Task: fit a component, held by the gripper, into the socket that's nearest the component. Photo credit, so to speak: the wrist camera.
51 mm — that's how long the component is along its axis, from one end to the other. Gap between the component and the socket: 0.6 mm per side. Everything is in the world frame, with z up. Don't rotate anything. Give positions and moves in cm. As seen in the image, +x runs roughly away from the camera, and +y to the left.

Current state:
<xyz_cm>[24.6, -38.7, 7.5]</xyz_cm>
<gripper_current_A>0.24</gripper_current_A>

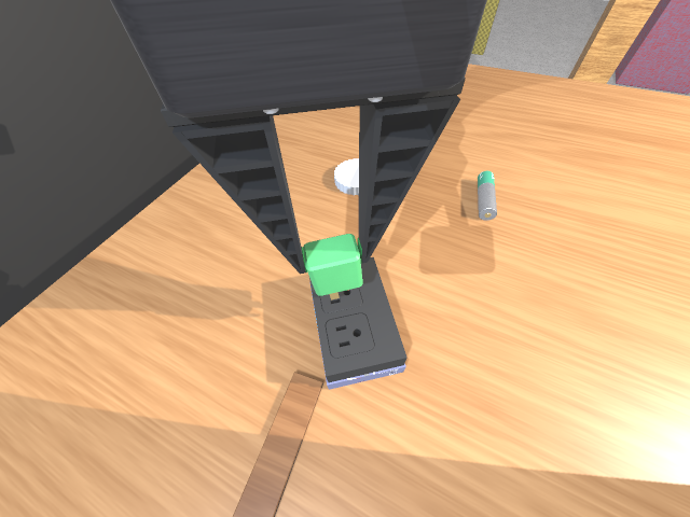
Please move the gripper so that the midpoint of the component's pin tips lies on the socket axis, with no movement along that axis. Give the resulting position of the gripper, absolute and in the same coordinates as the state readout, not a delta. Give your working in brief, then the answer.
Now at [24.6, -38.7, 7.5]
Move by [0.6, 0.1, 0.0]
x: 24.6 + 0.6 = 25.2
y: -38.7 + 0.1 = -38.6
z: 7.5 + 0.0 = 7.5
Answer: [25.2, -38.6, 7.5]
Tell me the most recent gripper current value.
0.24 A
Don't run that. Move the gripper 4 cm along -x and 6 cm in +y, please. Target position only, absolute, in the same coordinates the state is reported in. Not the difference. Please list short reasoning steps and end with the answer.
Now at [24.6, -38.7, 7.5]
Move by [-4.0, 6.0, 0.0]
x: 24.6 - 4.0 = 20.6
y: -38.7 + 6.0 = -32.7
z: 7.5 + 0.0 = 7.5
Answer: [20.6, -32.7, 7.5]
